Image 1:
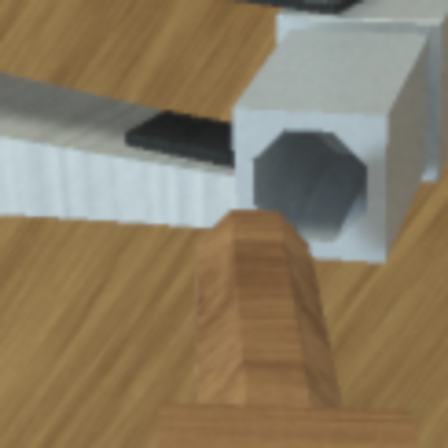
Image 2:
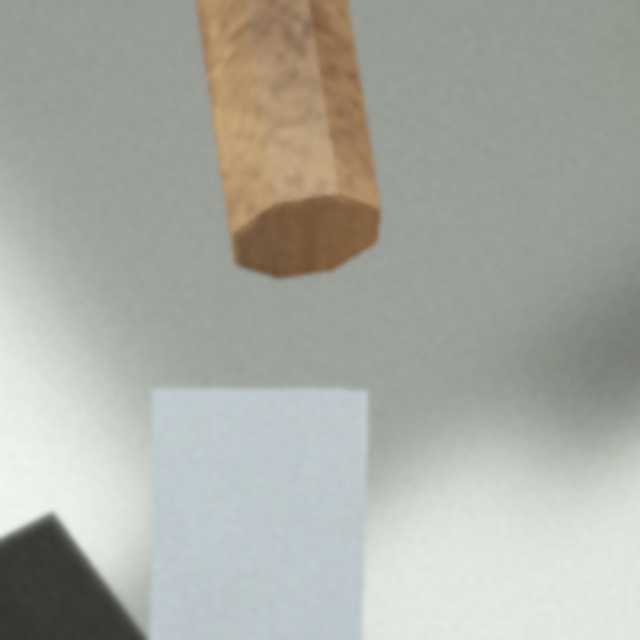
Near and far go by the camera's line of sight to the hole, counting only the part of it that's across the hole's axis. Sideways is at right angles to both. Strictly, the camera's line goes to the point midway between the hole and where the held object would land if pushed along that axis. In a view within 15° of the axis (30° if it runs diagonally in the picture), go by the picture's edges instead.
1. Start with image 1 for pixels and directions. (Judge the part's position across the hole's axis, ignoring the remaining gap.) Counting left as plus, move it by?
-1.2 mm

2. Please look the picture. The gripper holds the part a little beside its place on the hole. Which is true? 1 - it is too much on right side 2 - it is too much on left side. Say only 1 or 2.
2

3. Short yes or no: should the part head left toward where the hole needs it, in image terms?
No

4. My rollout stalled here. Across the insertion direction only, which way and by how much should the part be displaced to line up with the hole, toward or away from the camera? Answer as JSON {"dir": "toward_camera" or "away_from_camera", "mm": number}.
{"dir": "toward_camera", "mm": 5.0}

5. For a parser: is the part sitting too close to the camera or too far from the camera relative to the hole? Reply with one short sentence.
It is too far from the camera.

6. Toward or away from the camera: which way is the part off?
Away from the camera

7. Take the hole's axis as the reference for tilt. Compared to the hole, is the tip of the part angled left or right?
Left.

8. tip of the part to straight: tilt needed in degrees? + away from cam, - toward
-15°
